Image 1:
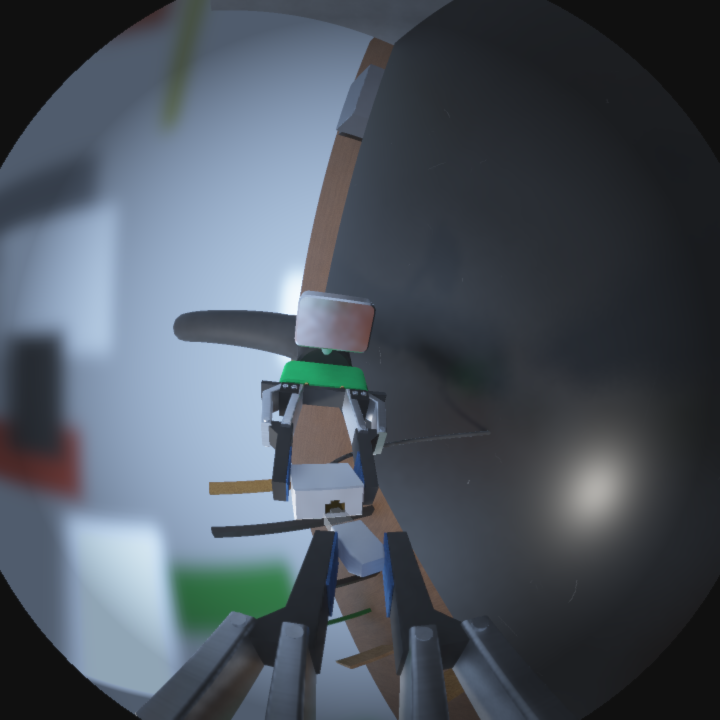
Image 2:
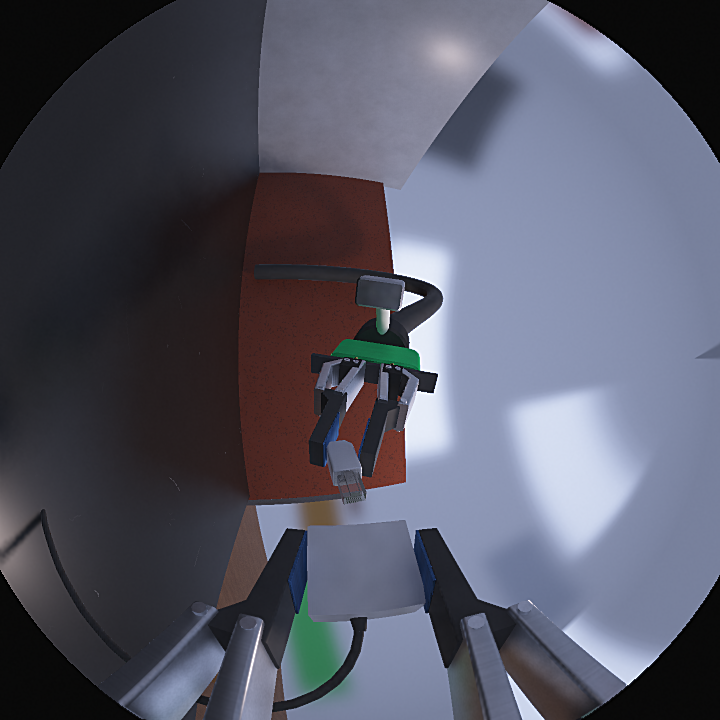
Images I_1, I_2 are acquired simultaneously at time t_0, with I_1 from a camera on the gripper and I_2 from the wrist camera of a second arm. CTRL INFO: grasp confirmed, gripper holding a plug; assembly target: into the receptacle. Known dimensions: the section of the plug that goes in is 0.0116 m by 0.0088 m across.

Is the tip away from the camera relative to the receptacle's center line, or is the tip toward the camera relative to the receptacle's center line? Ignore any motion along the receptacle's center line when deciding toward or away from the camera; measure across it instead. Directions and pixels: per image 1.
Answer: Toward

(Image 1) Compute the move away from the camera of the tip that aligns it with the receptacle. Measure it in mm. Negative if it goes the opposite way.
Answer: +7.3

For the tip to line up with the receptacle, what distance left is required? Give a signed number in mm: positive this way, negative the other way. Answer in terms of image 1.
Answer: -2.2

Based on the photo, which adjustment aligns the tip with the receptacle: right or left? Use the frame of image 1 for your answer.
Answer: Right

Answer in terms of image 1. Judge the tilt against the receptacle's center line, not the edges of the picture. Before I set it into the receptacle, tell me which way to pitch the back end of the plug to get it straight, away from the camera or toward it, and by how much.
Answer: Toward the camera by 5.0°

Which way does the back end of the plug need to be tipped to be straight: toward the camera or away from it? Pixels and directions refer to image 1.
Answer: The back end needs to be tipped toward the camera.
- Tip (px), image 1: (334, 516)
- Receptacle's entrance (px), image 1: (335, 508)
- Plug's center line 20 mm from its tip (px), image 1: (350, 538)
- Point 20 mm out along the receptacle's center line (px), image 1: (343, 526)
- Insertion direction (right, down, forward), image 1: [-0.30, -0.01, 0.95]
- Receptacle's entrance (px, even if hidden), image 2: (348, 537)
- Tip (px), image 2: (355, 499)
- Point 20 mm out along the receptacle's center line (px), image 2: (345, 503)
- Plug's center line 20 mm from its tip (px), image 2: (345, 470)
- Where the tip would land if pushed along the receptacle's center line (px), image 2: (359, 531)
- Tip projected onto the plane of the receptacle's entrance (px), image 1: (327, 500)

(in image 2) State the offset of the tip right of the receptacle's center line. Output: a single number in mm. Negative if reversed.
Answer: +5.0

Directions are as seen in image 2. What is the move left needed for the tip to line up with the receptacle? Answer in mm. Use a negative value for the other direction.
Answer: +5.0
